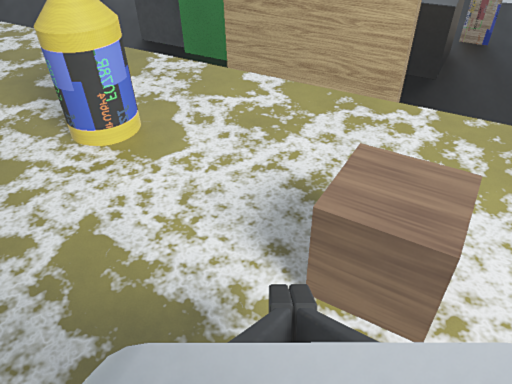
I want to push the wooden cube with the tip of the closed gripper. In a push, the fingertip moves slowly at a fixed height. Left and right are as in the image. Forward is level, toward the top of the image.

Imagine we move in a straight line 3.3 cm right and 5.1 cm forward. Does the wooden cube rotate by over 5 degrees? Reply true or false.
true
